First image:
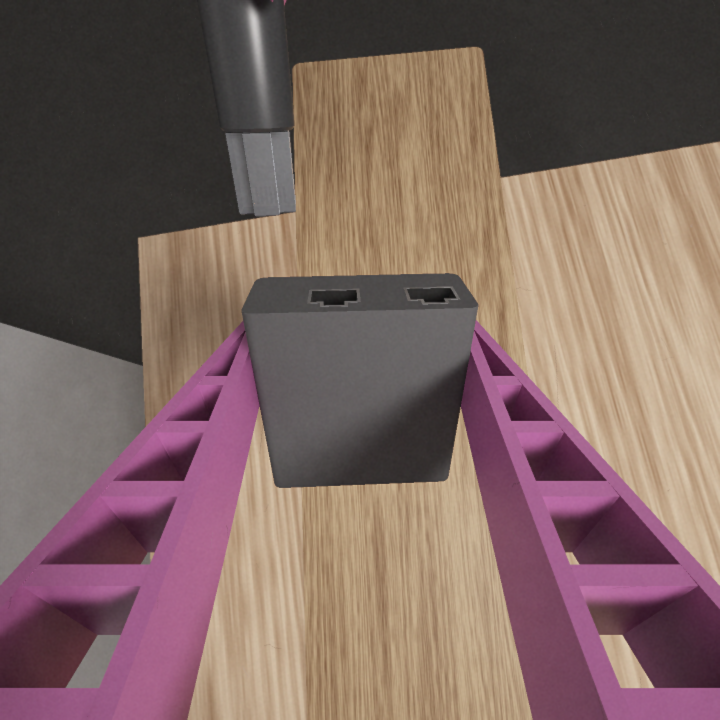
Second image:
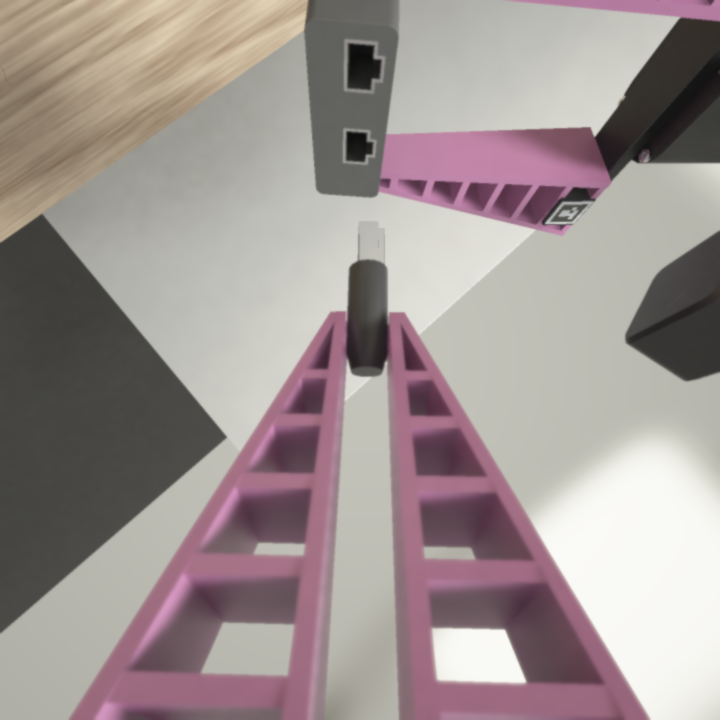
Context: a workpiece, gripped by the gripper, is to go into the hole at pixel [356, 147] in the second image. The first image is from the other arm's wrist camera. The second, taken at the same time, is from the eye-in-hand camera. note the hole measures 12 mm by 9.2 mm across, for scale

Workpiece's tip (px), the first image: [269, 209]
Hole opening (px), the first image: [334, 295]
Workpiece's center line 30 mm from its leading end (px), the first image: [244, 28]
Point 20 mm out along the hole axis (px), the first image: [330, 216]
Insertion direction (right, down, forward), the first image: [0.01, 0.84, 0.55]
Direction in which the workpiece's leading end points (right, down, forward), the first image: [0.01, 0.82, 0.57]
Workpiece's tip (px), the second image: [368, 232]
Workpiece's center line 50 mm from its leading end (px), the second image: [366, 371]
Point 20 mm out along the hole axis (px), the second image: [353, 196]
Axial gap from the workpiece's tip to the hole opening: 23.2 mm
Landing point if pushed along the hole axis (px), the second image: [371, 178]
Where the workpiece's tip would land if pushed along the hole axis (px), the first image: [281, 307]
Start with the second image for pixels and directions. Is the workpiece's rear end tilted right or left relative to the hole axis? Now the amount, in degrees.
Right, 1°
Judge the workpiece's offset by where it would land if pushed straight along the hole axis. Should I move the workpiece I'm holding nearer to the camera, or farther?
I should move it nearer.
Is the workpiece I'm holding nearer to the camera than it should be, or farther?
It's farther than it should be.
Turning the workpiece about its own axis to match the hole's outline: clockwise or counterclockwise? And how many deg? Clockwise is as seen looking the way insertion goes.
Clockwise, 5°
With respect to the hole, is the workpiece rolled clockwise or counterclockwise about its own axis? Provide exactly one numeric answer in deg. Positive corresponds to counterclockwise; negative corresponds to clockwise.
5
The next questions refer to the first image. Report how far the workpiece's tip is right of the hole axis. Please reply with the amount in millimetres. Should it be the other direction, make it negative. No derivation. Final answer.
-13.6
